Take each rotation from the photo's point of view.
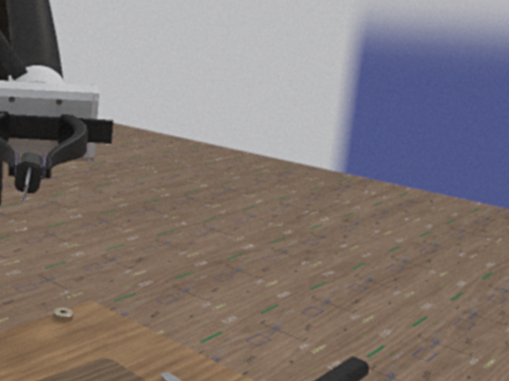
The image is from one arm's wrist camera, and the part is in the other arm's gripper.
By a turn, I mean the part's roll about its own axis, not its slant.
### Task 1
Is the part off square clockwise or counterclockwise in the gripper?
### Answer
clockwise
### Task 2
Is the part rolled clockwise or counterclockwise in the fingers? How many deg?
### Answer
clockwise, 7.7 degrees
